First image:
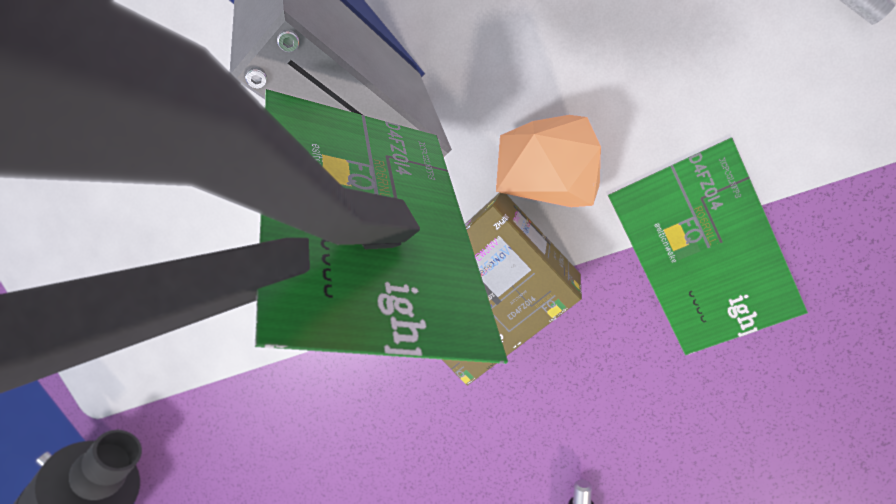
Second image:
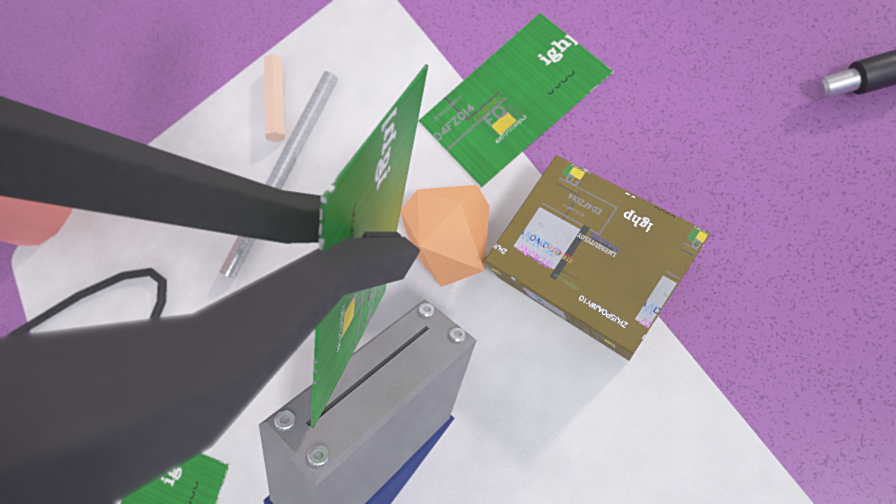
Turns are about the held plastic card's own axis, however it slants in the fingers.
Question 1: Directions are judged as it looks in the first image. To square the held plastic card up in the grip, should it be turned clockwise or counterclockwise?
clockwise

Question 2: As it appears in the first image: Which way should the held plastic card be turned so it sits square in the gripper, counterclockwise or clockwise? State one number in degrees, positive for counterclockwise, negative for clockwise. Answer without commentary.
-24

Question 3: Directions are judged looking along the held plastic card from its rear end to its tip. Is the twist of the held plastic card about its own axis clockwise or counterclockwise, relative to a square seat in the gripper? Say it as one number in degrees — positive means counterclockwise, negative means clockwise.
24

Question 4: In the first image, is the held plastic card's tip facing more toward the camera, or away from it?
away
